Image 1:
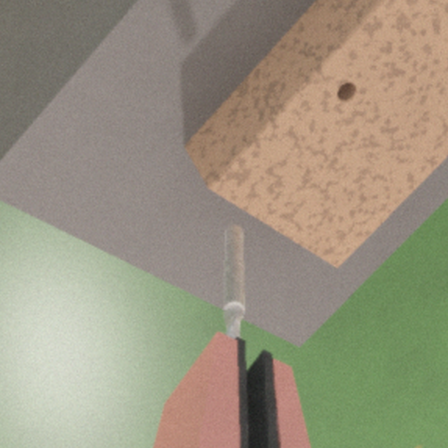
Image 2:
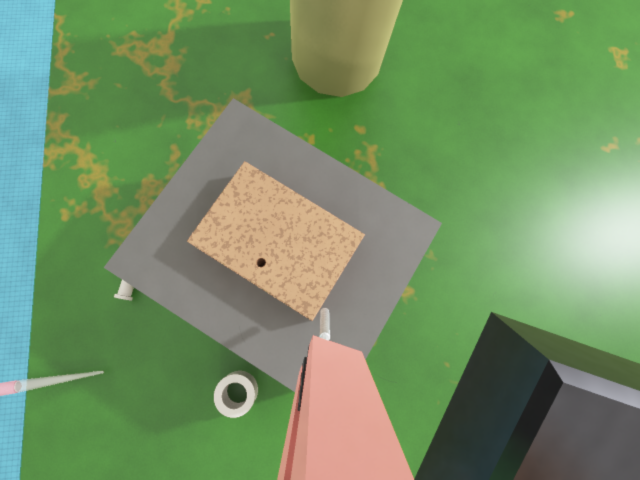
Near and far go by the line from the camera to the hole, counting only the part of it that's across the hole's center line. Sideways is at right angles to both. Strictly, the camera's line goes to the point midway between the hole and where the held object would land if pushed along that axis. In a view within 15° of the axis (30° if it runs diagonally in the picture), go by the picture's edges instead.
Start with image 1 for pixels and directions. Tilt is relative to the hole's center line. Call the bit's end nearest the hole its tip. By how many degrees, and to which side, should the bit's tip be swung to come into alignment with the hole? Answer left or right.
13 degrees, left
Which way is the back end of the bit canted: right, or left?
It's canted left.
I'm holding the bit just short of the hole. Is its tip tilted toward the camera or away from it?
Away from the camera.
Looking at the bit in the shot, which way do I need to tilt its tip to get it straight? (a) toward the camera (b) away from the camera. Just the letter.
a
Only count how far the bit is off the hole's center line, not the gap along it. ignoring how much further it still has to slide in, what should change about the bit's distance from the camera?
make it closer
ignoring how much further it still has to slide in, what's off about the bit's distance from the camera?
it's too far
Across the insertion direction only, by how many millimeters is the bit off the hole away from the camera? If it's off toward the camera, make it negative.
+3.9 mm
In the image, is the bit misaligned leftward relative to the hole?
Yes
